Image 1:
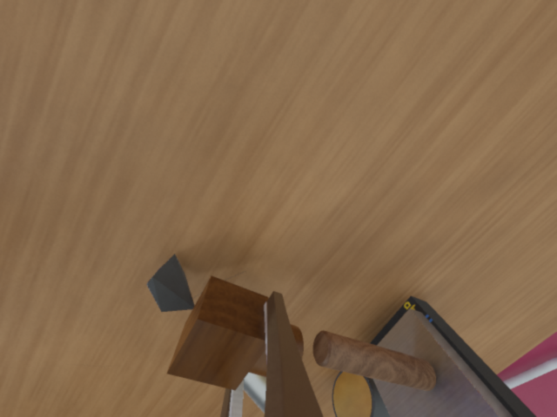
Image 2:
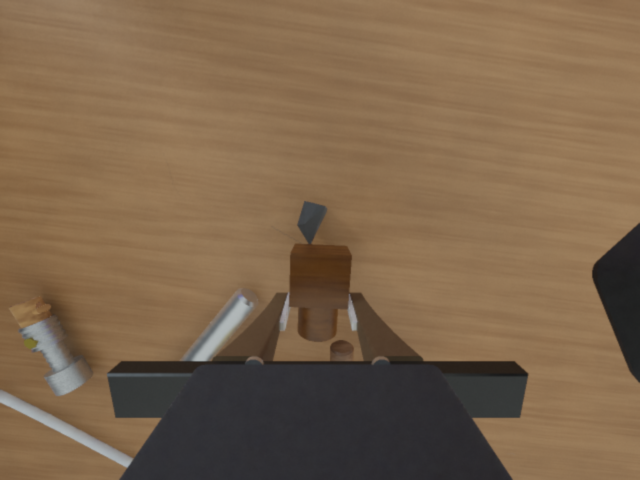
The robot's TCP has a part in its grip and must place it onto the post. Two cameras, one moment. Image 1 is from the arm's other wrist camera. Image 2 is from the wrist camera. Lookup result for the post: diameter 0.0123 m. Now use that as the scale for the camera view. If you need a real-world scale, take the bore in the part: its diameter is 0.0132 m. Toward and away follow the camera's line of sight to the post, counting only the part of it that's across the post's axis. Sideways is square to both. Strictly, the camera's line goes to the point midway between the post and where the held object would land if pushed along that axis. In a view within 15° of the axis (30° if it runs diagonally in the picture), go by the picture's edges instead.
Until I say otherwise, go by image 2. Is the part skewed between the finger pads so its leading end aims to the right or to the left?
Left
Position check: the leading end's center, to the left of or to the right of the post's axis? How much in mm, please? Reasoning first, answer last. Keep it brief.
Leading end at x=317, y=330, post at x=341, y=346
Gap along the axis ≈ 5.7 mm
Pushed straight on, it lands at x=317, y=340
Its miss has a component of 24.8 px to the left
Scale that way ≈ 1.91 px/mm
Offset = 24.8 / 1.91 = 13.0 mm
=> Left, 13.0 mm
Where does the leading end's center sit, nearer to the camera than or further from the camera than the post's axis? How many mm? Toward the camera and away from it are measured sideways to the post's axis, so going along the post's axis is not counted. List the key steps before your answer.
Image 2: leading end at x=317, y=330, post at x=341, y=346
Image 1: leading end at x=290, y=352, post at x=320, y=347
Let g be the gap along the axis, d the offset away from image 2's camera, and s the offset to the right in image 2
s ≈ -12.9 mm
In image 2 it looks 6.8 mm out along the axis: 0.82 g + 0.58 d + 0.03 s = 6.8
In image 1 it looks 4.7 mm across the axis (down is positive): -0.78 d - 0.63 s = 4.7
Solving: g = 5.7 mm, d = 4.4 mm
=> Further, 4.4 mm
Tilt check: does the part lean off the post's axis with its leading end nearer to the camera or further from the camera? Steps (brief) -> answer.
If it were straight, the part would be seen about 58° from end-on
It's seen about 59° from end-on
Its rear end leans 59 - 58 = 1° further from the camera, so its leading end points nearer to the camera
=> Nearer
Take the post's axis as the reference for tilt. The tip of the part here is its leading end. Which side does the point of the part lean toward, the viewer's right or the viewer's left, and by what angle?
The viewer's left, 3°
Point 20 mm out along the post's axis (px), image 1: x=275, y=335
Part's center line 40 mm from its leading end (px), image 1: x=201, y=324
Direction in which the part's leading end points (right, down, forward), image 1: [0.87, 0.43, 0.25]
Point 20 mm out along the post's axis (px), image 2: x=342, y=310
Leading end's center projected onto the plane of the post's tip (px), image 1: x=302, y=355
